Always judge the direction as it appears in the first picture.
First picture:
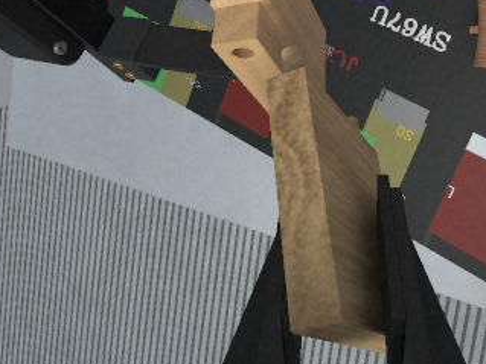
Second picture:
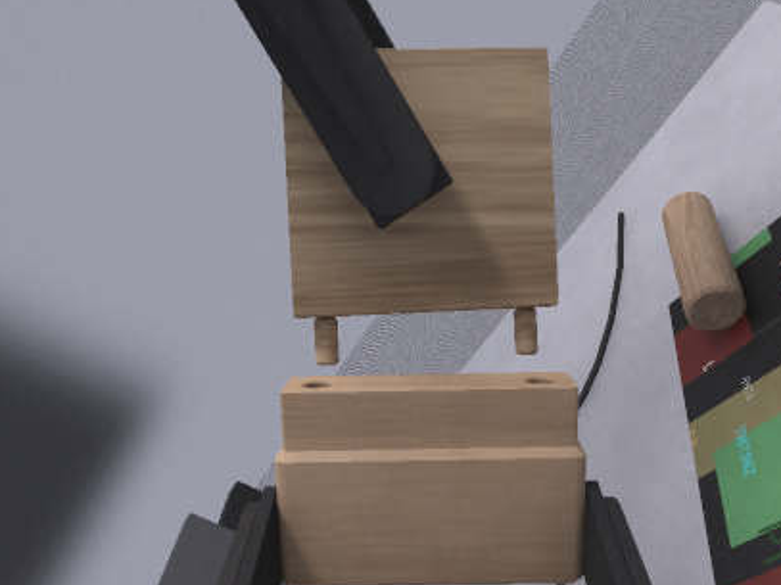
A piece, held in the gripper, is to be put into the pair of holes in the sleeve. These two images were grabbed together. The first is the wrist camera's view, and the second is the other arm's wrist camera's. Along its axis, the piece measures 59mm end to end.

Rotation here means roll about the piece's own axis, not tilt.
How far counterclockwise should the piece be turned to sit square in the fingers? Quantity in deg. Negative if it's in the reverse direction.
-21

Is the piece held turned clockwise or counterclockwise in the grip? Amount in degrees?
21 degrees counterclockwise
